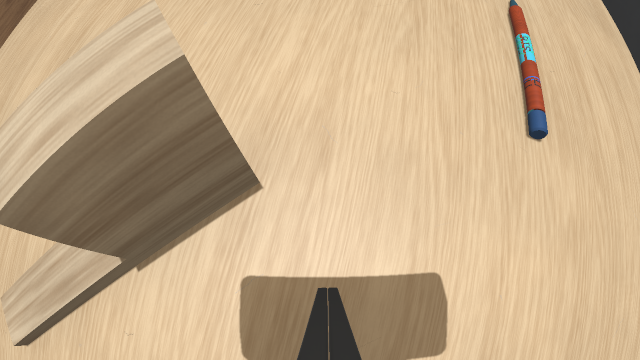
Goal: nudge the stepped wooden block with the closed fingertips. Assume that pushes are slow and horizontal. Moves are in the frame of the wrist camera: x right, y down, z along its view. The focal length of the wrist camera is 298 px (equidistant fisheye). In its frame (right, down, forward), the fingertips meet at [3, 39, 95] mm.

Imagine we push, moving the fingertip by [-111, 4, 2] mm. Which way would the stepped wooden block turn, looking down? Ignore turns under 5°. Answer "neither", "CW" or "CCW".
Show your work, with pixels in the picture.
The push goes from [327, 295] to [77, 276].
In the picture, it goes mostly left.
The center of mass is at [110, 196]. Projected to the push's height, it's at [142, 211].
The push's line passes below the center of mass.
Pushing left, below the center of mass, turns it clockwise.
Answer: CW
